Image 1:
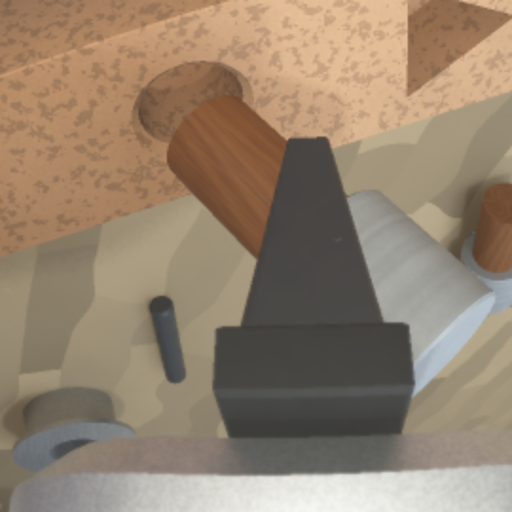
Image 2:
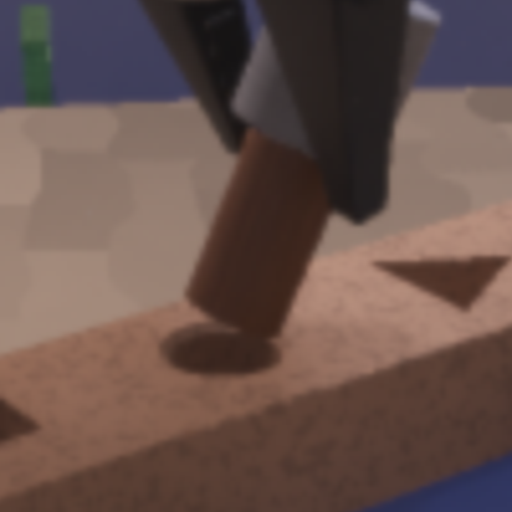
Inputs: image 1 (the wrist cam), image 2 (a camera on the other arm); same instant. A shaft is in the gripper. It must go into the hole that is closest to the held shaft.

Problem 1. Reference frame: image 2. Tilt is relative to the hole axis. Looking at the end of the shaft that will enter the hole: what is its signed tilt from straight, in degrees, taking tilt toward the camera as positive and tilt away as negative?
8°
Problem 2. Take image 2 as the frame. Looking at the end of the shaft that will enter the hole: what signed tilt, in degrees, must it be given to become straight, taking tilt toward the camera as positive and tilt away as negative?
-8°
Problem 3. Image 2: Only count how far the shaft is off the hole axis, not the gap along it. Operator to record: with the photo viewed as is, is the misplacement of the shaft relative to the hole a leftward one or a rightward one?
Rightward
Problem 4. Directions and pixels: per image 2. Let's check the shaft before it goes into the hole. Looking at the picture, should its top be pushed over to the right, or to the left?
Left
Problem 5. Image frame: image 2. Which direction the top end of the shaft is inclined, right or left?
It is inclined to the right.
